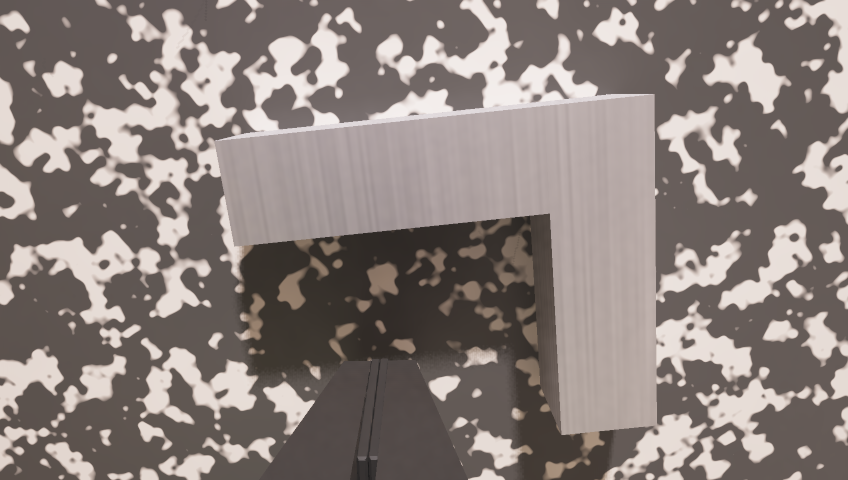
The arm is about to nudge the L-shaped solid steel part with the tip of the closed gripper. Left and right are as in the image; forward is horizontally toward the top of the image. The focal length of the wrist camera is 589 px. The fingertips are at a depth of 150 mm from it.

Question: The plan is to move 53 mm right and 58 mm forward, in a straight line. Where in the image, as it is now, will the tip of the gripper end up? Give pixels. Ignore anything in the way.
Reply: (605, 150)

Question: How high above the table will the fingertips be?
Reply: 9 mm

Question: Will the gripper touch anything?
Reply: Yes.
